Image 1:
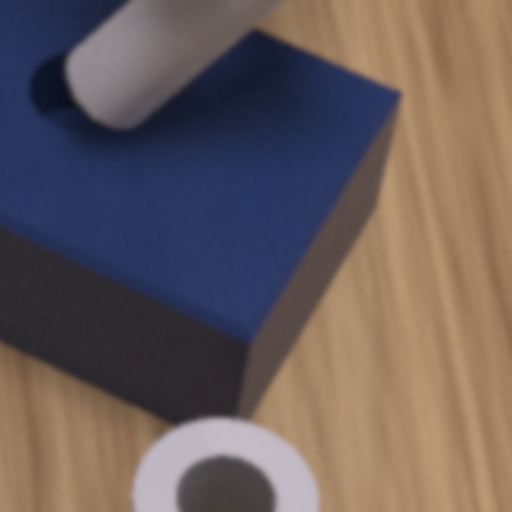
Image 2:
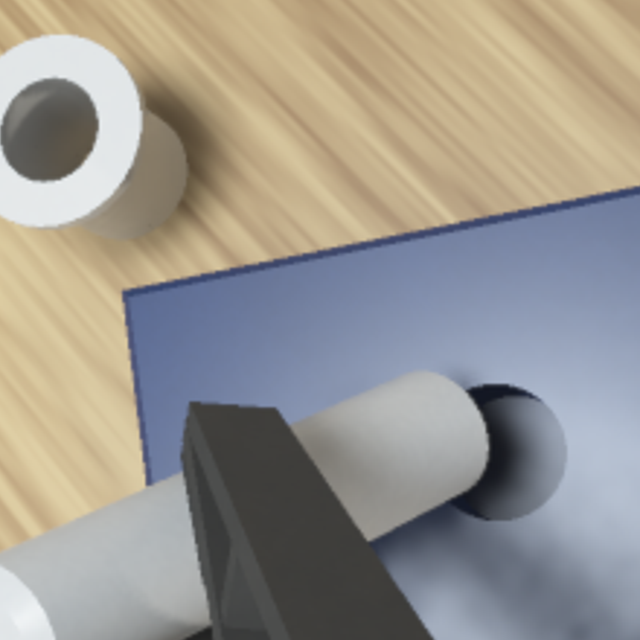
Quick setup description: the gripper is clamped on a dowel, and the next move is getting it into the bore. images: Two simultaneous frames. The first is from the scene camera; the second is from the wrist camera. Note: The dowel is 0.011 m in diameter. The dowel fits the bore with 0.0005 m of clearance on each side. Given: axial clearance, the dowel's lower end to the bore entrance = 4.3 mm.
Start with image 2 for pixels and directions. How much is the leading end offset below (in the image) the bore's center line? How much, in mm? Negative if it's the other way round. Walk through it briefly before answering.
Leading end at (442, 428), bore at (495, 452)
Gap along the axis ≈ 4.3 mm
Pushed straight in, it lands at (451, 432)
Its miss has a component of 21.1 px up in the image
Scale that way ≈ 11.47 px/mm
Offset = 21.1 / 11.47 = 1.8 mm
Answer: -1.8

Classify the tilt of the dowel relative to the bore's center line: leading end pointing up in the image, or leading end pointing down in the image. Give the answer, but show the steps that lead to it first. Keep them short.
Leading end at (442, 428)
30 mm back along its center line: (208, 541)
If it were straight, that would be at (358, 392)
The difference has a component of 139.3 px down in the image
At about 13.77 px/mm, that's 139.3 / 13.77 = 10.1 mm
Its back end leans asin(10.1 / 30) = 20° that way, so its leading end points up in the image
Answer: up

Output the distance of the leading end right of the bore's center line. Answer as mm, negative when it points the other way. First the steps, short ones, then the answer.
Leading end at (442, 428), bore at (495, 452)
Gap along the axis ≈ 4.3 mm
Pushed straight in, it lands at (451, 432)
Its miss has a component of 43.0 px left
Scale that way ≈ 11.65 px/mm
Offset = 43.0 / 11.65 = 3.7 mm
Answer: -3.7
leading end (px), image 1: (98, 93)
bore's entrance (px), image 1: (79, 90)
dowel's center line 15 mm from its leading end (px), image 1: (179, 24)
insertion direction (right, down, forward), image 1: [-0.04, 0.61, 0.79]
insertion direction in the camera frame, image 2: [0.42, 0.17, 0.89]
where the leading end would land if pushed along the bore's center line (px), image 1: (96, 116)
